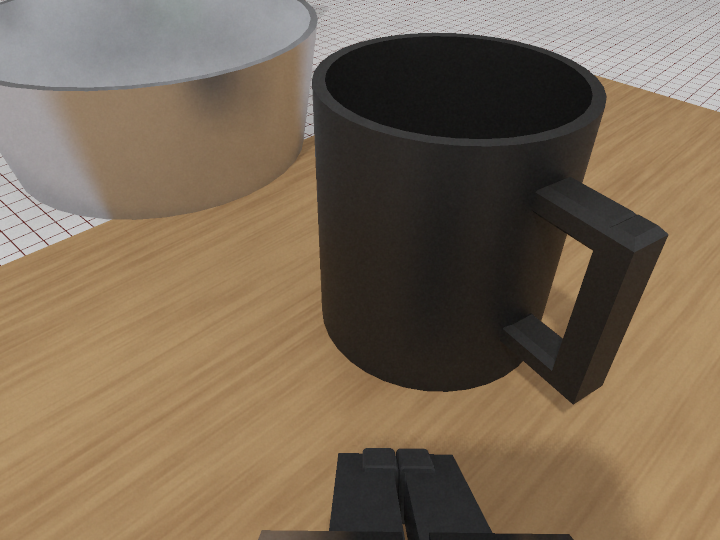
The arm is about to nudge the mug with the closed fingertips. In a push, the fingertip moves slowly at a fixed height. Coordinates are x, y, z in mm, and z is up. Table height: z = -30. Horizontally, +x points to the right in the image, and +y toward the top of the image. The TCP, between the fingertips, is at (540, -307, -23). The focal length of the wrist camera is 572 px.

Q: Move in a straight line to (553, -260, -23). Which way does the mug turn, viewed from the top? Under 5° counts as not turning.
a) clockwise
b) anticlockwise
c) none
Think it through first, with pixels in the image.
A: The push goes from (395, 474) to (427, 343).
In the image, it goes mostly up.
The center of mass is at (450, 235). Projected to the push's height, it's at (441, 301).
The push's line passes through the center of mass.
Pushing up, through the center of mass, slides it with almost no turn.
Answer: c

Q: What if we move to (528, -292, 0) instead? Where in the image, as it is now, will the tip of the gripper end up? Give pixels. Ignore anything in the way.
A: (349, 374)
